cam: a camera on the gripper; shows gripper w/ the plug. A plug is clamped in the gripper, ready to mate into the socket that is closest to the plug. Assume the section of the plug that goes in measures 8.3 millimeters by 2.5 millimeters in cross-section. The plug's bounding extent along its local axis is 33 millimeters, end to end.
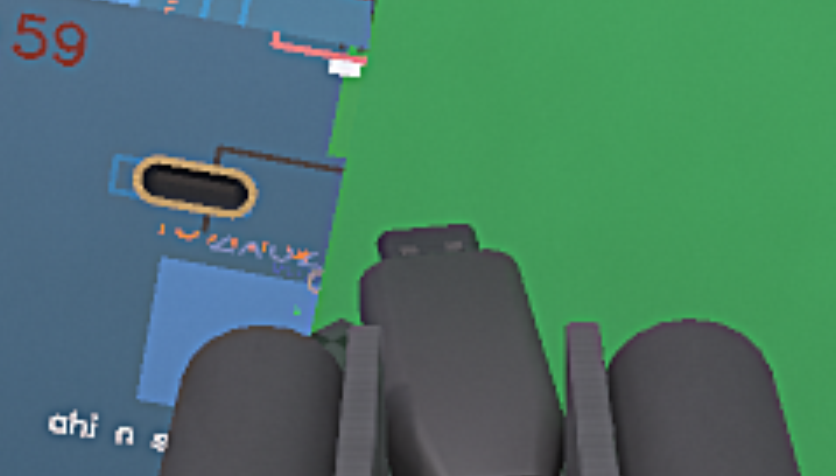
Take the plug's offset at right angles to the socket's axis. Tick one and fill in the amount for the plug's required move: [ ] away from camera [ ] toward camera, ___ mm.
Toward camera, 1.4 mm

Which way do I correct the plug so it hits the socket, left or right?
left

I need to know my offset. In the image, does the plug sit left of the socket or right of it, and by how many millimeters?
Right of it, 19.5 mm

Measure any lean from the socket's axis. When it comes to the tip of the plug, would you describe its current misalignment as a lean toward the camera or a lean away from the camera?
Toward

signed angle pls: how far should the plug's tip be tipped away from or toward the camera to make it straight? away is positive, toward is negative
+7°

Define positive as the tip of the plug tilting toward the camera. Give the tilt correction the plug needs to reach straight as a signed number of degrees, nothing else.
-7

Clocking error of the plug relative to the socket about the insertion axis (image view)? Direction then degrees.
CCW 13 deg

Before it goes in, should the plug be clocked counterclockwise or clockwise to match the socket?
clockwise

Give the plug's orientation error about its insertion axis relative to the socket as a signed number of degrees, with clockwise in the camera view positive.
-13°

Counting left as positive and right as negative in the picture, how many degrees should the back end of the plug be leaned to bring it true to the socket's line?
9°
